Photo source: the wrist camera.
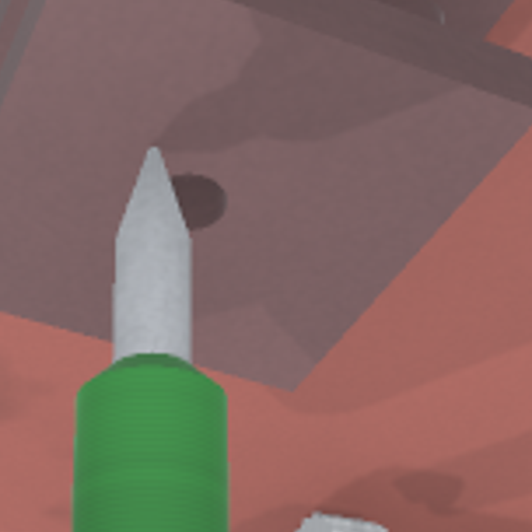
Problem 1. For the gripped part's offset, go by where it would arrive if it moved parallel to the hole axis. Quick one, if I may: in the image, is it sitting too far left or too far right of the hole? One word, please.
left

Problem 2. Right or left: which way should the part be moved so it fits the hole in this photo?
right

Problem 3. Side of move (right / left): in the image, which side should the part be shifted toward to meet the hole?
Right

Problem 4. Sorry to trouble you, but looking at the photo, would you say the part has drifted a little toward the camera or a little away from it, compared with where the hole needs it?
toward

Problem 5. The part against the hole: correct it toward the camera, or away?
away

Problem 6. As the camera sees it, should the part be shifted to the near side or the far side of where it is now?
the far side

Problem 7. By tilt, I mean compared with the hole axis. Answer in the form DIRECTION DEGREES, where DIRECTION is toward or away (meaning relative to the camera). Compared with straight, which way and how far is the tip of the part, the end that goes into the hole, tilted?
toward 9

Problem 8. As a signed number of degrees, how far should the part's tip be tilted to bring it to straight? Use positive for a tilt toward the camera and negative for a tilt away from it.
-9°
